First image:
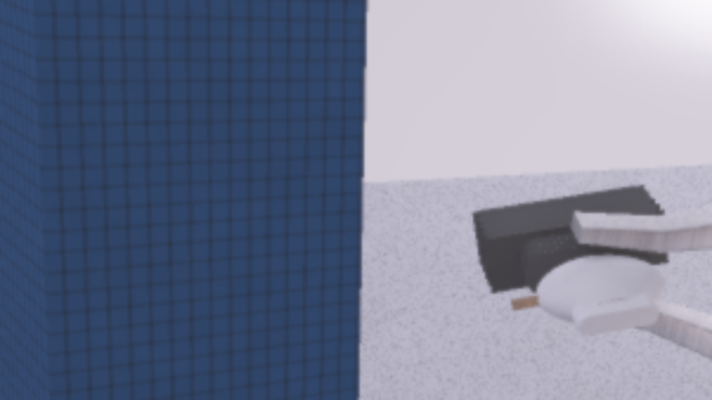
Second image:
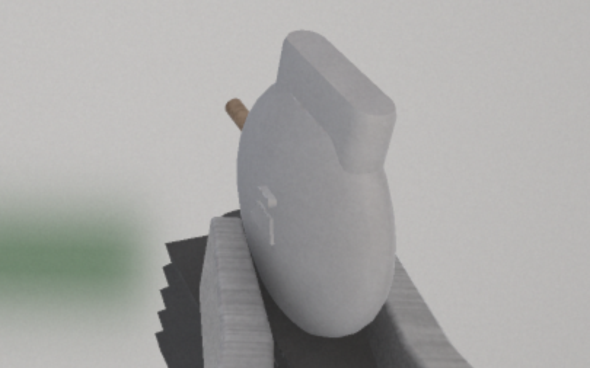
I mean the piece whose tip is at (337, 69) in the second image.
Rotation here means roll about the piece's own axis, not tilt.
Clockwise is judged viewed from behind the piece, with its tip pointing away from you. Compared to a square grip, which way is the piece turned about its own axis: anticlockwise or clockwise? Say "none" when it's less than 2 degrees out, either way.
clockwise
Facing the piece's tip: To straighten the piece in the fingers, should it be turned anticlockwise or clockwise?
clockwise
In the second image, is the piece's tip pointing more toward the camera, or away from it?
toward
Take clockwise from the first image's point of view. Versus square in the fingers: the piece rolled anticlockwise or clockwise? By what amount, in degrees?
anticlockwise, 16 degrees
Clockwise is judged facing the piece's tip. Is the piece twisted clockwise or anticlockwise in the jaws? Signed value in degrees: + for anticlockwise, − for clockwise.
+16
